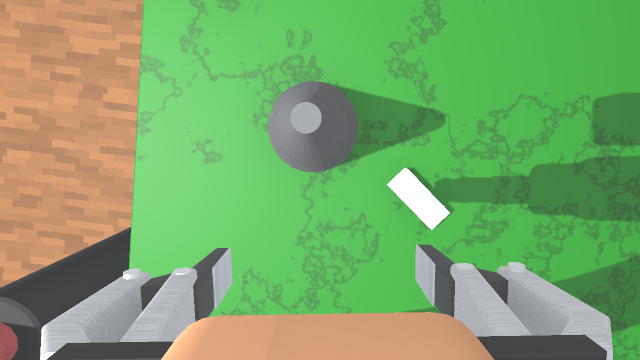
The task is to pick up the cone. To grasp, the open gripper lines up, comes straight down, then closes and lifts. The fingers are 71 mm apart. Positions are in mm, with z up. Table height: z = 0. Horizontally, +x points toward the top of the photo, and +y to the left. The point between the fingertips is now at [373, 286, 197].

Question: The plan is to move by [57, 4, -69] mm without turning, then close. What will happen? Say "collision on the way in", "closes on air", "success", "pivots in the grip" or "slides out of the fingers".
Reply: success
